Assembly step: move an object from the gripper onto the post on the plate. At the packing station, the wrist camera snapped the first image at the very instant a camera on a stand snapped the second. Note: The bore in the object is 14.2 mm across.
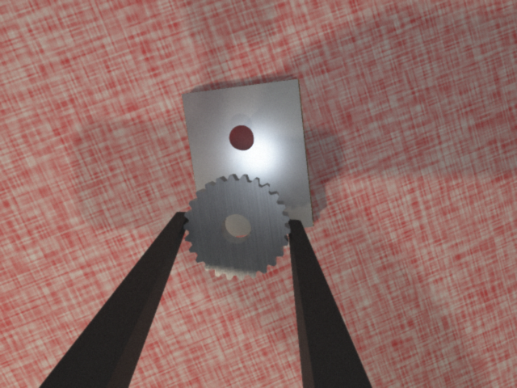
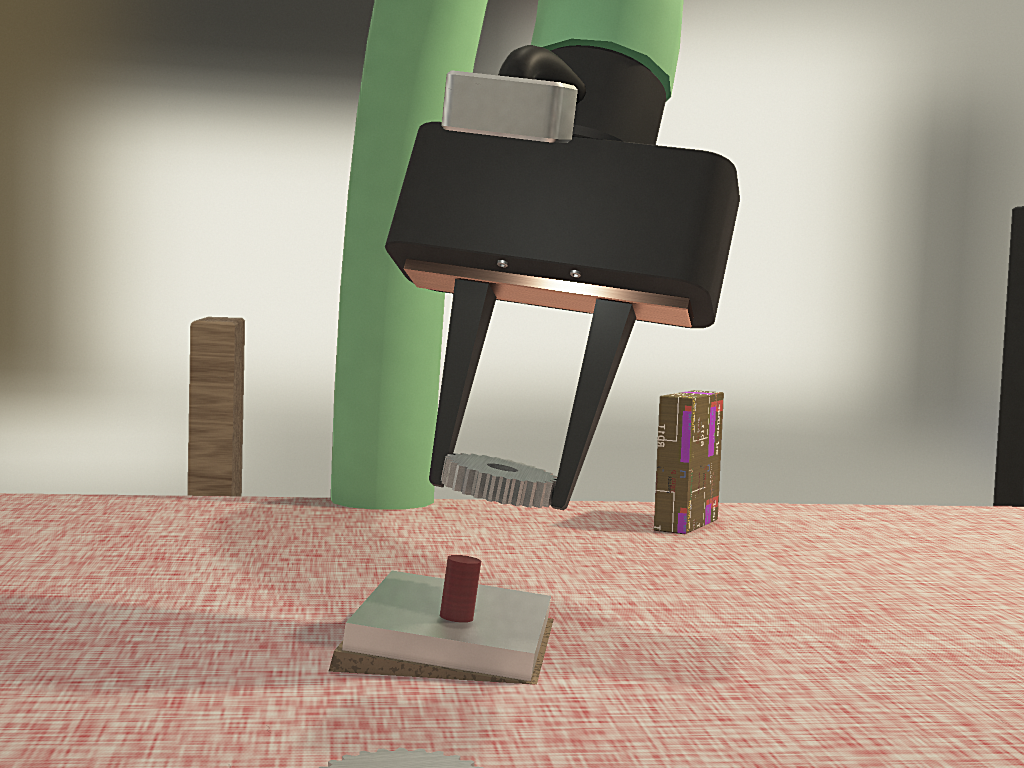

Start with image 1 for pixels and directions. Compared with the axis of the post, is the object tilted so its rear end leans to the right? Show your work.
Leading end at (239,223)
10 mm back along its center line: (236,228)
If it were straight, that would be at (237,228)
The difference has a component of 1.4 px to the left
At about 2.11 px/mm, that's 1.4 / 2.11 = 0.7 mm
Its rear end leans asin(0.7 / 10) = 4° that way, so its leading end points to the right
Answer: no
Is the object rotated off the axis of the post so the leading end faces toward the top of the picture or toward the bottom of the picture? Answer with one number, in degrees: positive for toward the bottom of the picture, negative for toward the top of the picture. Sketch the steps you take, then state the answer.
Leading end at (239,223)
10 mm back along its center line: (236,228)
If it were straight, that would be at (237,228)
The difference has a component of 0.1 px toward the top of the picture
At about 2.06 px/mm, that's 0.1 / 2.06 = 0.0 mm
Its rear end leans asin(0.0 / 10) = 0° that way
Answer: 0
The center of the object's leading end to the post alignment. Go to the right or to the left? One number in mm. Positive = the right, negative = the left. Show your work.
Leading end at (239,223), post at (241,137)
Gap along the axis ≈ 22.2 mm
Pushed straight on, it lands at (241,214)
Its miss has a component of 0.6 px to the left
Scale that way ≈ 1.74 px/mm
Offset = 0.6 / 1.74 = 0.3 mm
Answer: 0.3
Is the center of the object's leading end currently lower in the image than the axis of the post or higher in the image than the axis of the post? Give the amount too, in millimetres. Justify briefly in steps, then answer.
Leading end at (239,223), post at (241,137)
Gap along the axis ≈ 22.2 mm
Pushed straight on, it lands at (241,214)
Its miss has a component of 77.2 px toward the bottom of the picture
Scale that way ≈ 1.74 px/mm
Offset = 77.2 / 1.74 = 44.4 mm
Answer: 44.4 mm lower
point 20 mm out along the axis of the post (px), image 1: (239,135)
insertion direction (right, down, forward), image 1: [0.00, -0.12, 0.99]
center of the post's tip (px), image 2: (464,559)
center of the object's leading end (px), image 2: (497,491)
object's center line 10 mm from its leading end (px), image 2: (502,469)
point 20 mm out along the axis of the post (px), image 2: (471,511)
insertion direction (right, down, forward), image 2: [-0.14, 0.99, 0.09]
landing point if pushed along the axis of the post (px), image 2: (490,541)
